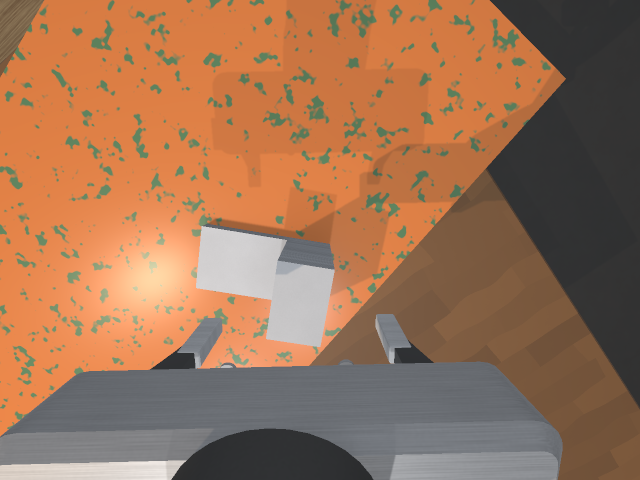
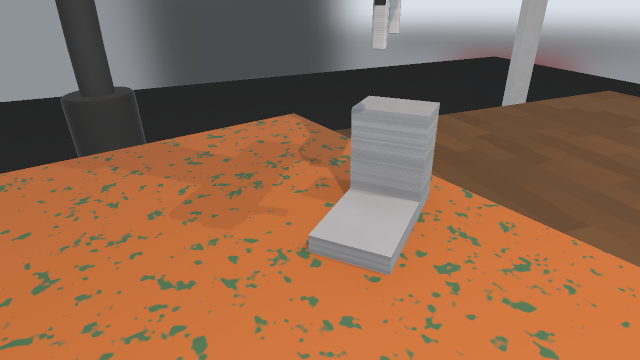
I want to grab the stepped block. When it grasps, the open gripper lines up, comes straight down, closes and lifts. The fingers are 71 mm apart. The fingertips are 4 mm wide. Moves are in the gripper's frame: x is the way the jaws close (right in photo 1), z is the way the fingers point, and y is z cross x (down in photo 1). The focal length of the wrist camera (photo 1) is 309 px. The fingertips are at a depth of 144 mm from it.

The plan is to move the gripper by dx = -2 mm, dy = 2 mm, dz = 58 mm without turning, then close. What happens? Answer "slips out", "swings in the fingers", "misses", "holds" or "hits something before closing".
holds
